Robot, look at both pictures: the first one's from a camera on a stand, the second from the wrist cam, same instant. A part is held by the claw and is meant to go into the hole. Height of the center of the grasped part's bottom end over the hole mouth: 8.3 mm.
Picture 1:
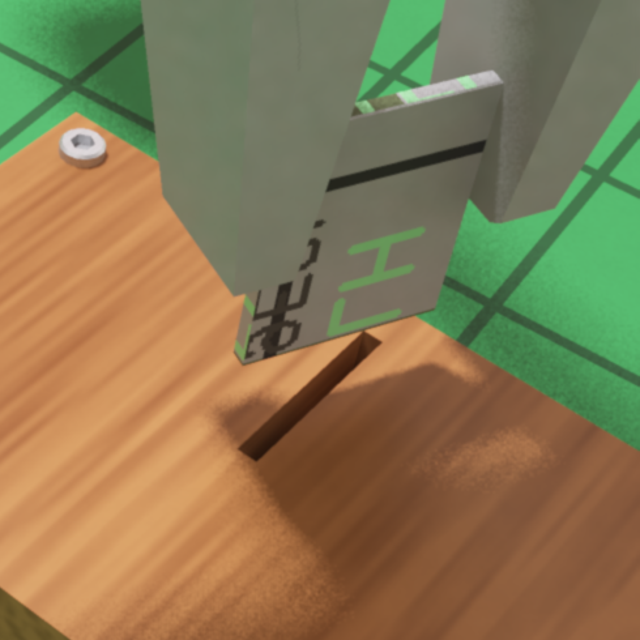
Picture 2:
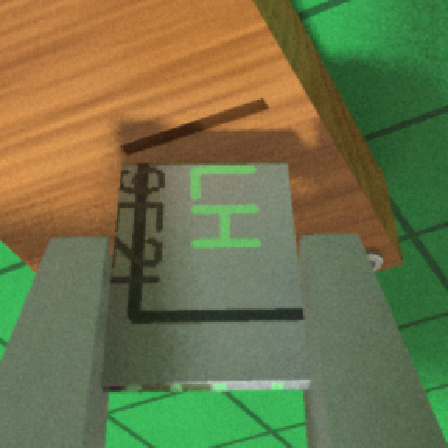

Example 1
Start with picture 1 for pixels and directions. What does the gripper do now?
Turn the part 25.3 degrees counterclockwise, as seen from its rear end. Move the part 0.8 mm left and 1.8 mm closer to the camera. Then push it straight in.
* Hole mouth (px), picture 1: (312, 393)
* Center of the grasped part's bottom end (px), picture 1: (335, 332)
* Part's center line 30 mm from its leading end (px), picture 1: (391, 115)
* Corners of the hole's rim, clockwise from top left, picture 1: (236, 448), (363, 330), (383, 342), (256, 462)
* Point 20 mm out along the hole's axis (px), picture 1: (345, 262)
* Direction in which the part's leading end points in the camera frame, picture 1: [-0.10, 0.71, 0.70]
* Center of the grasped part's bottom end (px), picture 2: (204, 166)
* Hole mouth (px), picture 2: (193, 127)
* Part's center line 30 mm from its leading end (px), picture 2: (206, 370)
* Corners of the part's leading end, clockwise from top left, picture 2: (121, 162), (287, 161), (286, 170), (122, 172)
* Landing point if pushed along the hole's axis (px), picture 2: (204, 123)
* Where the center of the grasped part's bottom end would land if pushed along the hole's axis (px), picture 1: (321, 384)
